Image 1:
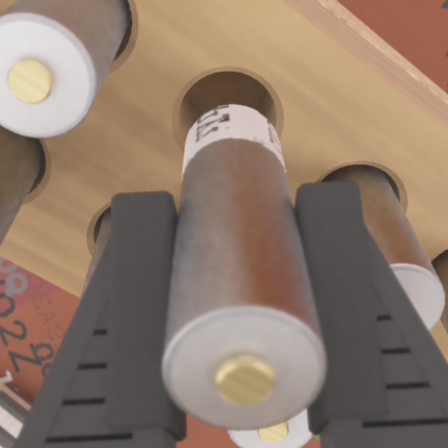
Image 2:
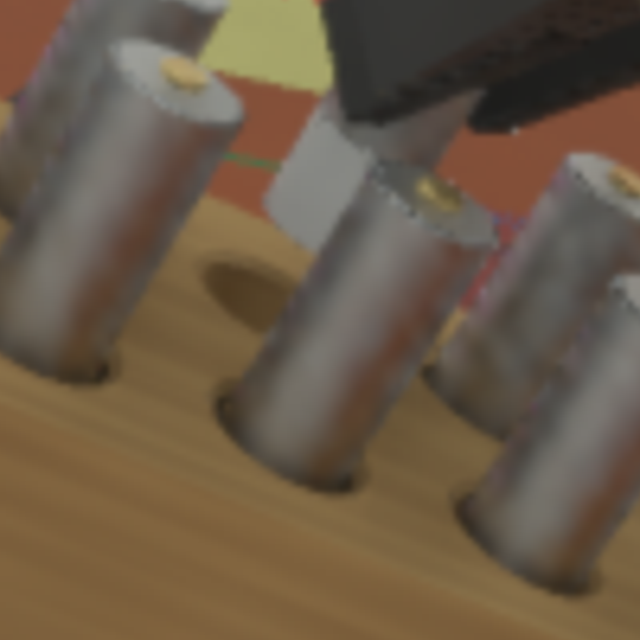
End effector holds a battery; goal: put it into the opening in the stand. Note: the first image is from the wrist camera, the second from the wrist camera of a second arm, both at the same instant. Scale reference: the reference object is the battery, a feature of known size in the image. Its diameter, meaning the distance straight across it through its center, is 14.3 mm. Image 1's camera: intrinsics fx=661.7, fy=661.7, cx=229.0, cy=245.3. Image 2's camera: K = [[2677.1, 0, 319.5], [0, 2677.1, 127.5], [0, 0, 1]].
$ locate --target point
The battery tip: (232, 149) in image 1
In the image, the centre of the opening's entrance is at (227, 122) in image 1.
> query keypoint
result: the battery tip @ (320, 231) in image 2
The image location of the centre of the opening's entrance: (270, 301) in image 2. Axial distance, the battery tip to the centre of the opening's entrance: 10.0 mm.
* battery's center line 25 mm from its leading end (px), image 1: (236, 231)
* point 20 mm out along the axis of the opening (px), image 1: (230, 174)
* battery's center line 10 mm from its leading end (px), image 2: (365, 157)
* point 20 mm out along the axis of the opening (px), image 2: (359, 153)
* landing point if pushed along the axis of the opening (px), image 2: (275, 304)
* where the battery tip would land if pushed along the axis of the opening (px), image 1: (230, 125)

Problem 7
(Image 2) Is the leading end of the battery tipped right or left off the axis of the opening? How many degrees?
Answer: 0 degrees

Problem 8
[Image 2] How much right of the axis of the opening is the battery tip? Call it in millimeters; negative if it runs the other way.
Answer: 0.7

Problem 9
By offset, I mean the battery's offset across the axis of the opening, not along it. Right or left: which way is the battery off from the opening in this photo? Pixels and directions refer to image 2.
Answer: It's off to the right.

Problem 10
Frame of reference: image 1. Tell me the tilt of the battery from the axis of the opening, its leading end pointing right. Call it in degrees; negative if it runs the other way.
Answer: 0

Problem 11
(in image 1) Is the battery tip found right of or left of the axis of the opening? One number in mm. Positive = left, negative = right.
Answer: -0.4
